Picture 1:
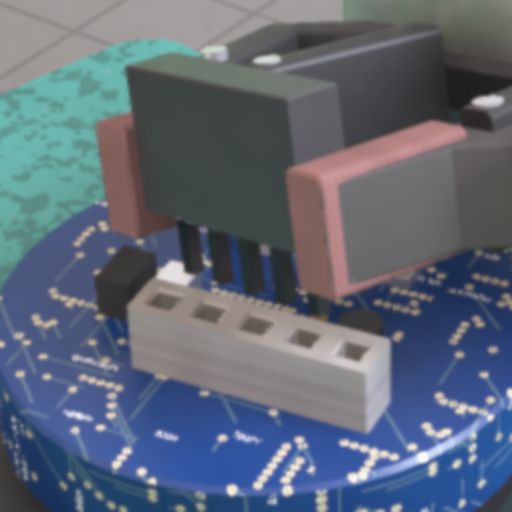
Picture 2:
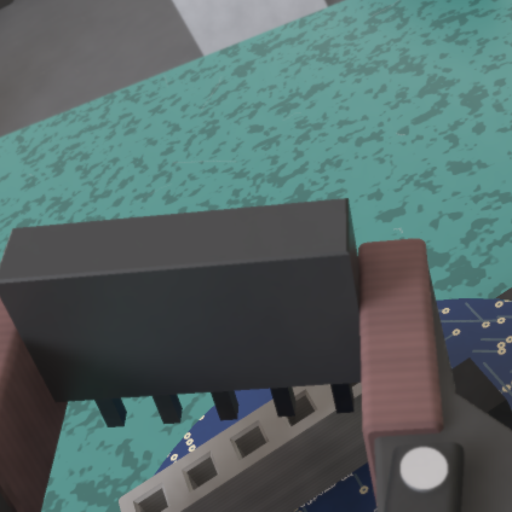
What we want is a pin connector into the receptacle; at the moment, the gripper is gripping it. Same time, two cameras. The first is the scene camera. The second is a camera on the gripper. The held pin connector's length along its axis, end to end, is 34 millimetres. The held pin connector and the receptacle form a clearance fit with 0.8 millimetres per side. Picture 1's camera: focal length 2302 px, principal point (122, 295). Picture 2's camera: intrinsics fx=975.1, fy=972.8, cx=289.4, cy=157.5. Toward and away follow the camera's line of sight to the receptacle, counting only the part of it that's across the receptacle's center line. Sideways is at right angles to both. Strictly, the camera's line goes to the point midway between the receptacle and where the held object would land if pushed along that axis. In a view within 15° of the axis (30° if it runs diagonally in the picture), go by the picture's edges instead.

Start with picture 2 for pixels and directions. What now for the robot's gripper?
Tilt the pin connector's tail end 10.1 deg left and 14.4 deg away from the camera, pivoting on its bottom. Twist it 25.5 deg counterclockwise, as seen from its tail end. Then push it straight in.
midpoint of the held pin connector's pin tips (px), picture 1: (254, 291)
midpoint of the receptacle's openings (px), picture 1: (256, 323)
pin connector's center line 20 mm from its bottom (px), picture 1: (238, 166)
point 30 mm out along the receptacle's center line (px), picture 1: (248, 159)
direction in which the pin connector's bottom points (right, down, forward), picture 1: [0.14, 0.94, 0.32]
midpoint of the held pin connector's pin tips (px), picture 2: (229, 412)
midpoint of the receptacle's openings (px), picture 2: (249, 439)
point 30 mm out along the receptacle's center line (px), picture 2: (143, 292)
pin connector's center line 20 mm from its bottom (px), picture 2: (198, 319)
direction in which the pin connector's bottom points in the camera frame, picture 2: [0.16, 0.75, 0.64]
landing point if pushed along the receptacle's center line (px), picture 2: (249, 439)
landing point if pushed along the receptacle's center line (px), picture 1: (256, 323)

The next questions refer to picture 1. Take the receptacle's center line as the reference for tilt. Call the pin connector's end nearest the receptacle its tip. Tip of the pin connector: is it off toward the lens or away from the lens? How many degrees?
Toward the lens, 17.0°

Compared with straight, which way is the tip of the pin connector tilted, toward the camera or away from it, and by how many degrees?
Toward the camera, 17.0°
